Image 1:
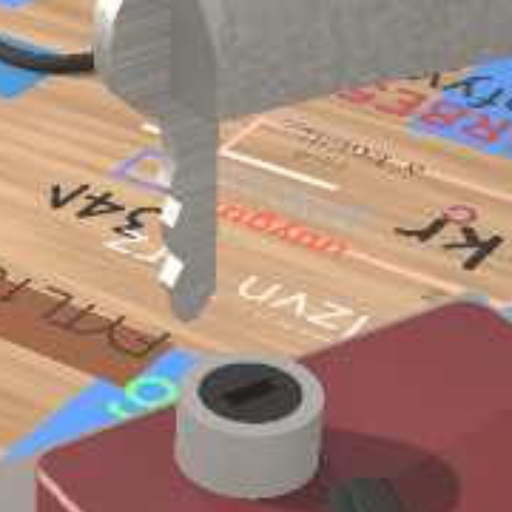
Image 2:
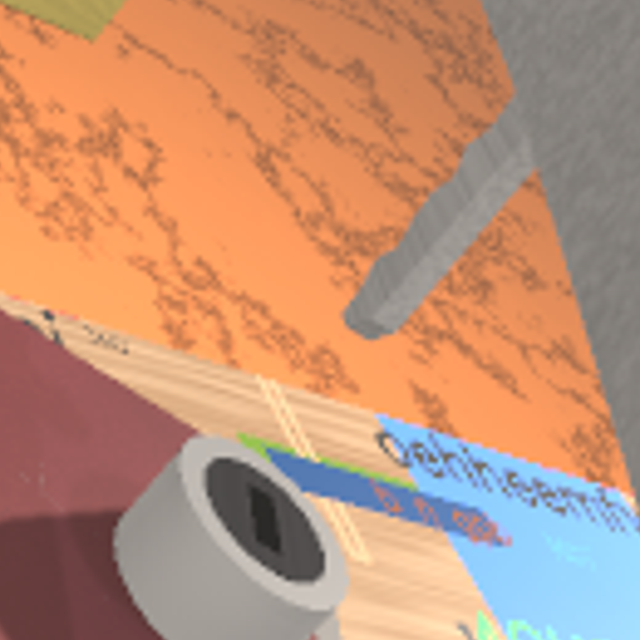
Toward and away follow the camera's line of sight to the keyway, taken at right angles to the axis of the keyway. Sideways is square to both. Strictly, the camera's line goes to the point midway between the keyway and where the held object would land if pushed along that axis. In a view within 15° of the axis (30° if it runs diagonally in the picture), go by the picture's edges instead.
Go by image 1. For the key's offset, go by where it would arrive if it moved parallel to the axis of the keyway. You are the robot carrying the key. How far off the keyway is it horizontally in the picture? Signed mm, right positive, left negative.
-8.6 mm
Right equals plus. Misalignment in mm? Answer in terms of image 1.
-8.6 mm
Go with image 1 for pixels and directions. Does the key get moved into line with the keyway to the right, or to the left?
right
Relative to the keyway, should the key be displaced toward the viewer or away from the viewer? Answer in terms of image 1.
Away from the viewer
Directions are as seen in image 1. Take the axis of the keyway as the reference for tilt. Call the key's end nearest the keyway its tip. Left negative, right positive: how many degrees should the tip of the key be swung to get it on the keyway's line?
-2°
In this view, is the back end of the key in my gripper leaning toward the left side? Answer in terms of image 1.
Yes
